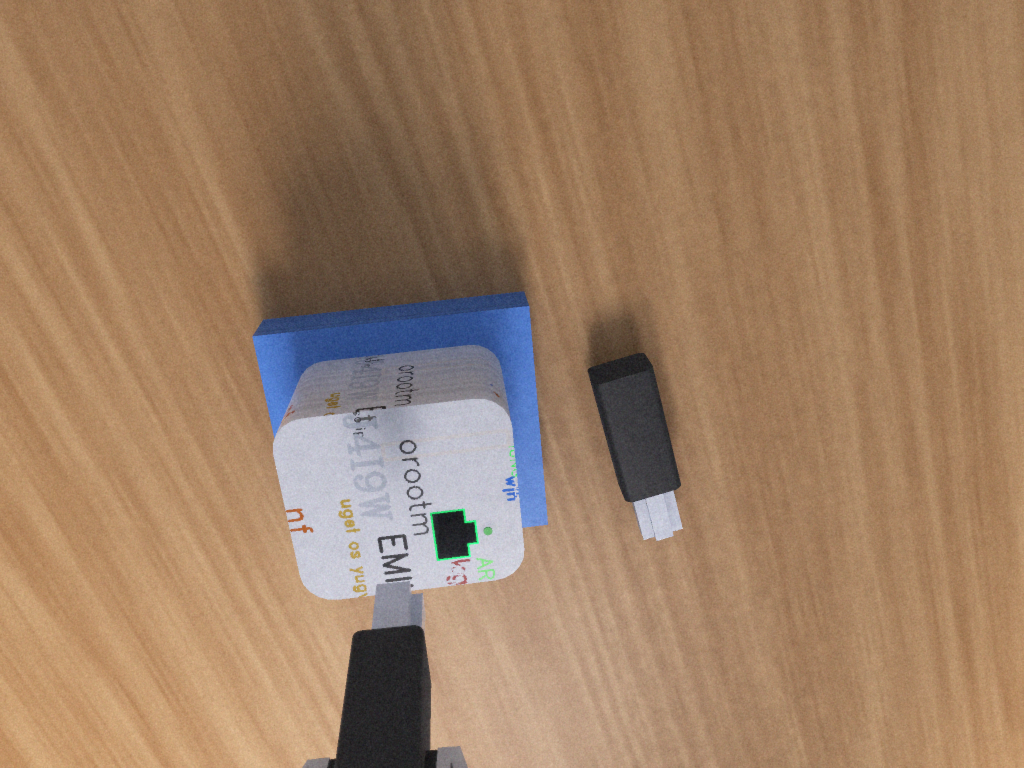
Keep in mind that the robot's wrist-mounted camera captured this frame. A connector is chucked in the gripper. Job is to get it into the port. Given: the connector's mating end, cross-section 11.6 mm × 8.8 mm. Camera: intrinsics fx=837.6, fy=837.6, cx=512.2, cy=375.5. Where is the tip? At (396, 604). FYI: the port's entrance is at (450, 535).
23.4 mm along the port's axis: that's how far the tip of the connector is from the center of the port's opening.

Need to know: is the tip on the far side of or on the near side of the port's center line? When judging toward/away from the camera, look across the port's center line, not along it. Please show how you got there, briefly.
Tip at (396, 604), port at (450, 535)
Gap along the axis ≈ 23.4 mm
Pushed straight in, it lands at (401, 541)
Its miss has a component of 6.6 px to the far side
Scale that way ≈ 3.79 px/mm
Offset = 6.6 / 3.79 = 1.7 mm
=> Far side

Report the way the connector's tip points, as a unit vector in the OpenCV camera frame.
[-0.08, -0.43, 0.90]

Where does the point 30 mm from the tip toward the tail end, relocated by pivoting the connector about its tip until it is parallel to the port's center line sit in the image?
(387, 715)
